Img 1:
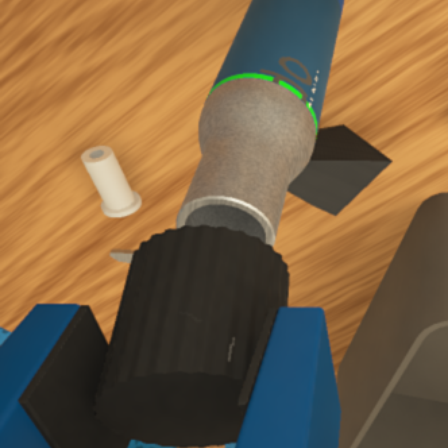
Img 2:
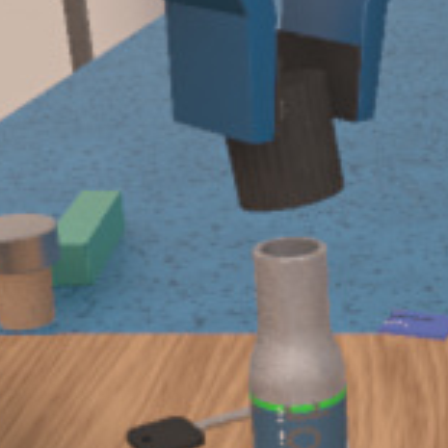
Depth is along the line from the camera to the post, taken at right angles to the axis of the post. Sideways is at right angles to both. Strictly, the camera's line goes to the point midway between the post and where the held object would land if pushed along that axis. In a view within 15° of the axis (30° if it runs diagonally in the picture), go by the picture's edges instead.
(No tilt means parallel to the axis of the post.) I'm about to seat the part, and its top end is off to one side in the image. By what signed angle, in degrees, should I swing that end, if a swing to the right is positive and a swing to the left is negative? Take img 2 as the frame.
8°
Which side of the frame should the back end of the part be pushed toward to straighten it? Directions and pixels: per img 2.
Right
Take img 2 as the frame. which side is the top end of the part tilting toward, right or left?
left
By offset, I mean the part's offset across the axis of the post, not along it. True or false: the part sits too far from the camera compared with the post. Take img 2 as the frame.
False
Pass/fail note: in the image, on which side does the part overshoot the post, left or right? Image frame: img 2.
Right
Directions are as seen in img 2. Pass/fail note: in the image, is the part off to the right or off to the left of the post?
Off to the right
